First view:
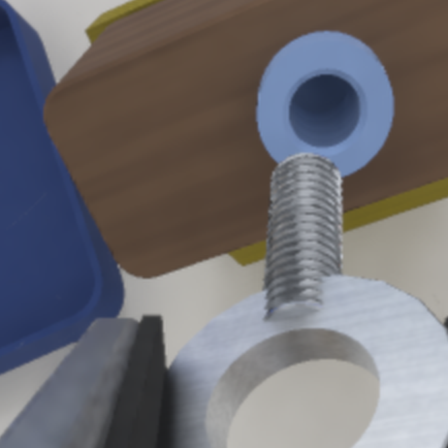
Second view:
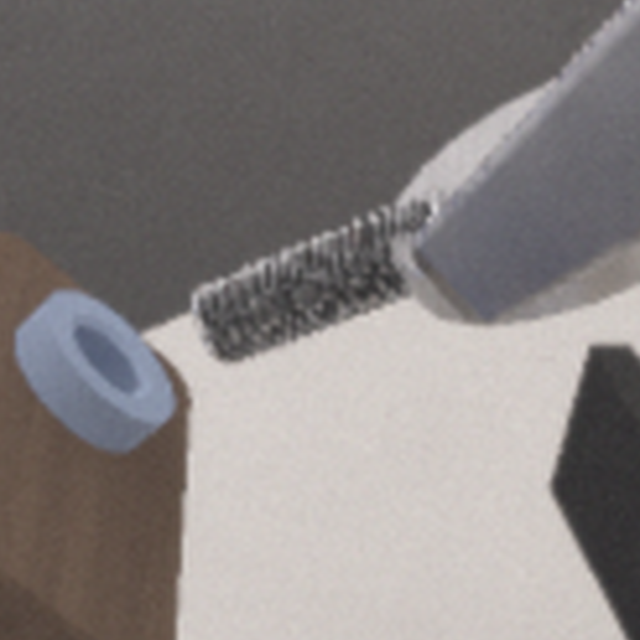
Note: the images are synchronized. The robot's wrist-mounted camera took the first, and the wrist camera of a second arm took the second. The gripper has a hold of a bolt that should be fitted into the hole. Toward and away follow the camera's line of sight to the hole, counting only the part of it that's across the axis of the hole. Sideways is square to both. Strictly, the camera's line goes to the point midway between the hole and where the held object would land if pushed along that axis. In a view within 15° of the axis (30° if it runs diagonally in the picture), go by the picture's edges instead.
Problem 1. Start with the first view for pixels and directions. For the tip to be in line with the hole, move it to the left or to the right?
Right
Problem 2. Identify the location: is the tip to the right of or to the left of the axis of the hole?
Left
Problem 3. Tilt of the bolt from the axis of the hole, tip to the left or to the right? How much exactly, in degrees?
Right, 5°
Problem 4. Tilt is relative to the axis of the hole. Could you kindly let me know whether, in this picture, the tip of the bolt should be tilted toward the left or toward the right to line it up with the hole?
The tip should be tilted toward the left.
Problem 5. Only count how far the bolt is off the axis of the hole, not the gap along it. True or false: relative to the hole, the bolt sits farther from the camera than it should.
True
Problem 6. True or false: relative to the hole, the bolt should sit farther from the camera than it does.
False
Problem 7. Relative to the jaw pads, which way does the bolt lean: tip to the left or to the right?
Right
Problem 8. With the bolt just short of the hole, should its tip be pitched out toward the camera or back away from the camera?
Back away from the camera
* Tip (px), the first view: (306, 180)
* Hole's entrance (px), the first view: (324, 113)
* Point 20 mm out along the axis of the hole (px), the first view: (332, 159)
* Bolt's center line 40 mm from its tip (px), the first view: (298, 418)
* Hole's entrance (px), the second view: (111, 355)
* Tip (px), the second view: (213, 327)
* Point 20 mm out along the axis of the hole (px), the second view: (235, 242)
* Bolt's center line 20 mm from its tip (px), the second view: (383, 258)
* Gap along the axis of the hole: 13 mm
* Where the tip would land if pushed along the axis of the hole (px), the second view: (134, 395)
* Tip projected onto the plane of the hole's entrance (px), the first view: (303, 150)
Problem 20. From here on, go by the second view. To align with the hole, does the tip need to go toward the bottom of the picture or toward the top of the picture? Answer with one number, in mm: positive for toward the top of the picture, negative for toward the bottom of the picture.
5
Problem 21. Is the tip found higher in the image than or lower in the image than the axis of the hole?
Lower
